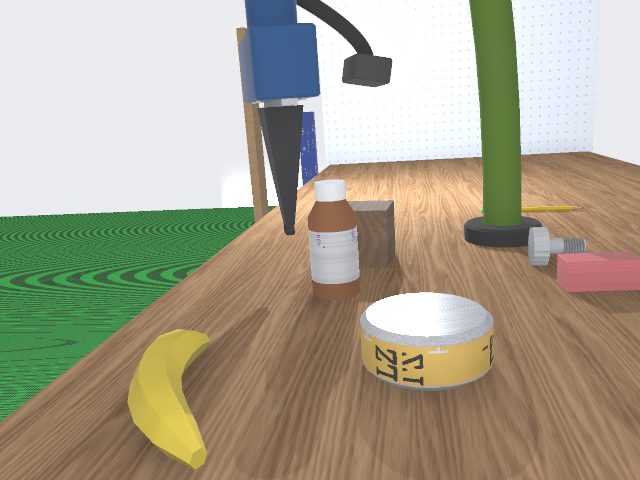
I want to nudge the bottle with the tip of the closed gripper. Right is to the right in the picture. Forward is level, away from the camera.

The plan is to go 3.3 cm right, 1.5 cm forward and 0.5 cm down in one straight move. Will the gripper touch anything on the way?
No
